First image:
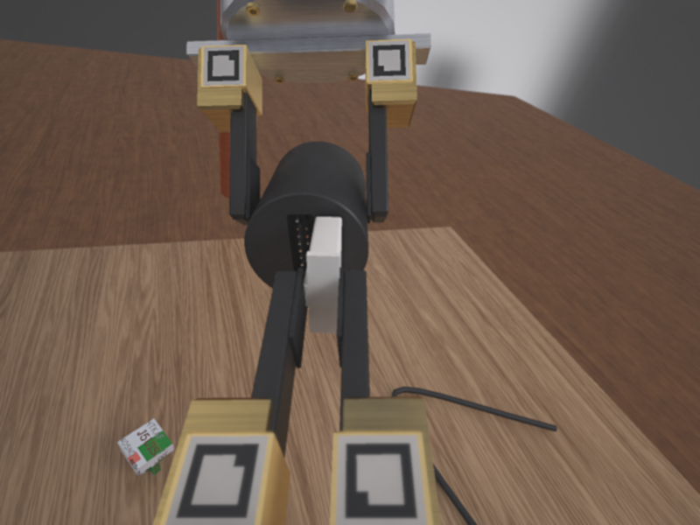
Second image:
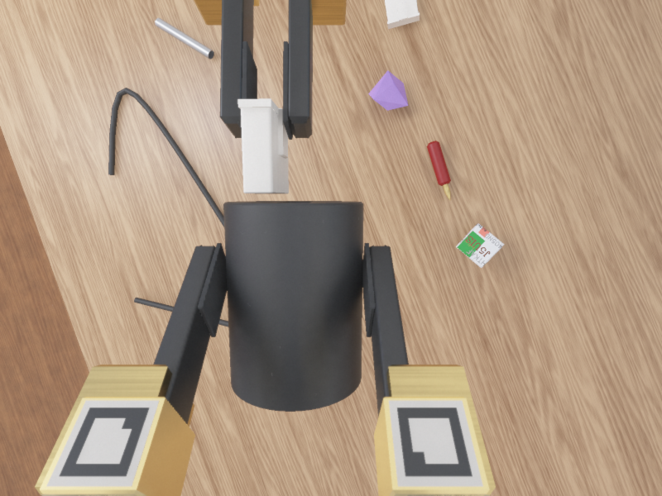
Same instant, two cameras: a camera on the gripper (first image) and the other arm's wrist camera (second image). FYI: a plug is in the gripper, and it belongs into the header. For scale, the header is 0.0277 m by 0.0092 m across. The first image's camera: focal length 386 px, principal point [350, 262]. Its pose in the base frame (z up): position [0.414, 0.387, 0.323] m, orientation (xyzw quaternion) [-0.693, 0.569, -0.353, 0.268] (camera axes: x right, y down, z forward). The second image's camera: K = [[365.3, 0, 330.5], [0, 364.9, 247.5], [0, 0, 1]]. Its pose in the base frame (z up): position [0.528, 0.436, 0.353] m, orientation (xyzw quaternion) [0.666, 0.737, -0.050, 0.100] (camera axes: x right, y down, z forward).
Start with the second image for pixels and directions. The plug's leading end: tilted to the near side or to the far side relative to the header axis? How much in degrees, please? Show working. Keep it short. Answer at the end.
Leading end at [268, 193]
20 mm back along its center line: [267, 128]
If it were straight, that would be at [267, 128]
The difference has a component of 0.0 px to the far side
At about 0.59 px/mm, that's 0.0 / 0.59 = 0.0 mm
Its back end leans asin(0.0 / 20) = 0° that way
Answer: 0°
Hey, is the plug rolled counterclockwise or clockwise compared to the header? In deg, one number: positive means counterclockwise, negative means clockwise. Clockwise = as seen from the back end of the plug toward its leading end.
-3
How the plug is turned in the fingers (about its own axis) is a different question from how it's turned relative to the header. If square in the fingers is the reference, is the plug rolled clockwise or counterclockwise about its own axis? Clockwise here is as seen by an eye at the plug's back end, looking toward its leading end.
Clockwise
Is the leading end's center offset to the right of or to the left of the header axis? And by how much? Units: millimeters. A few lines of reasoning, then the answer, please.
Leading end at [268, 193], header at [297, 201]
Gap along the axis ≈ 2.6 mm
Pushed straight in, it lands at [268, 201]
Its miss has a component of 28.6 px left
Scale that way ≈ 3.15 px/mm
Offset = 28.6 / 3.15 = 9.1 mm
Answer: 9.1 mm left
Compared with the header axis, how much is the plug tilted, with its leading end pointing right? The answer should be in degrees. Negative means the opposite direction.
0
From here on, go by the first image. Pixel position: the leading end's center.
[328, 251]
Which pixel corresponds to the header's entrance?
[303, 249]
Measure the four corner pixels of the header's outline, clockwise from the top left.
[286, 214], [313, 214], [319, 281], [295, 281]
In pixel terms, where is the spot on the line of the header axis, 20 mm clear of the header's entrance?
[296, 283]
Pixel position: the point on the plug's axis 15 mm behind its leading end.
[325, 276]
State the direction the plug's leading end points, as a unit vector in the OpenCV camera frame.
[0.01, -0.55, 0.84]
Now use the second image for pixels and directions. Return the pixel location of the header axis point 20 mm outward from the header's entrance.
[296, 137]
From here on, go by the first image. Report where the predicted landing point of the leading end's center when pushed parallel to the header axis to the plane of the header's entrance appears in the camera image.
[329, 247]
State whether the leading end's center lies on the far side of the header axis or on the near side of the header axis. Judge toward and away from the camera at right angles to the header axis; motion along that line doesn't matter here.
Near side
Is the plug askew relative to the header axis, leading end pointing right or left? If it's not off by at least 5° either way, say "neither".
neither
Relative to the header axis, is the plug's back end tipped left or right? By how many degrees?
0°
